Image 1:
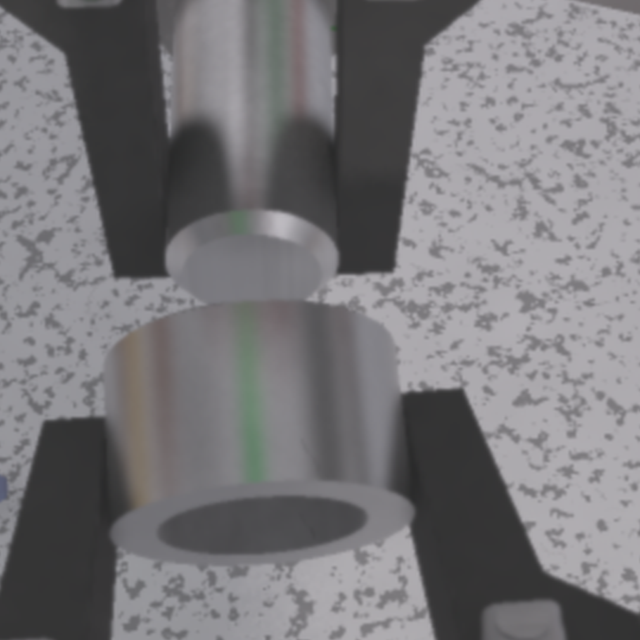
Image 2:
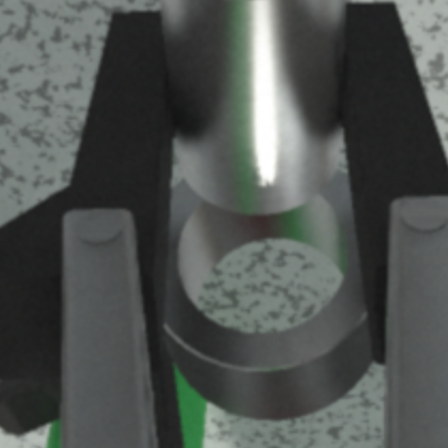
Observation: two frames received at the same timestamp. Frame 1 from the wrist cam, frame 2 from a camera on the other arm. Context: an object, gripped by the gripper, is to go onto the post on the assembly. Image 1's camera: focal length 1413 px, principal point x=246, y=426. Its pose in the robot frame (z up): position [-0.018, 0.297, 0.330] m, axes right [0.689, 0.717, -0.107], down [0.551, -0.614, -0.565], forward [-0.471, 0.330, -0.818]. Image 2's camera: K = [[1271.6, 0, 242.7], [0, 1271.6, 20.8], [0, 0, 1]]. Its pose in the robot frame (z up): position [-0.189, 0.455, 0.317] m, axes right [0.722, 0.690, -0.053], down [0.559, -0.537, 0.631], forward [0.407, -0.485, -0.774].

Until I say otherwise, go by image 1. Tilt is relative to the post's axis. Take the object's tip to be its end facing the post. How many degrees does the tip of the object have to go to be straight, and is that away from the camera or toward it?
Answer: 8°, away from the camera
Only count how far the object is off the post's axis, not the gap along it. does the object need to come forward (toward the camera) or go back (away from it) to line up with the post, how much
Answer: back, 5 mm
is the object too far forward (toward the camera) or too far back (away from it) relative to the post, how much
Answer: too far forward, 5 mm
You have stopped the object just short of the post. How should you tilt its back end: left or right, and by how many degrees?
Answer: Left, 4°
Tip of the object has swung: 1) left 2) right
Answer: 1
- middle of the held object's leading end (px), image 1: x=249, y=360
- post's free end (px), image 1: x=251, y=275
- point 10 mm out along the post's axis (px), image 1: x=251, y=345
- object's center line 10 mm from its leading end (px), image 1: x=255, y=442
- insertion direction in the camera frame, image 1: [0.00, -0.88, 0.47]
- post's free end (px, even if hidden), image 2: x=259, y=157
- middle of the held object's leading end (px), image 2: x=262, y=251
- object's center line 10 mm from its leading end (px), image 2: x=268, y=282
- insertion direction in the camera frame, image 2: [-0.03, -0.70, -0.71]
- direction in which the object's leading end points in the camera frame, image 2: [-0.10, -0.58, -0.81]
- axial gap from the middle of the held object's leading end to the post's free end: 15 mm
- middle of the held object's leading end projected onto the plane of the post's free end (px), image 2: x=259, y=186
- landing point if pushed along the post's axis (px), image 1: x=249, y=253
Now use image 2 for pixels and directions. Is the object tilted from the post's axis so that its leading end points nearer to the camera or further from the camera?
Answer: nearer
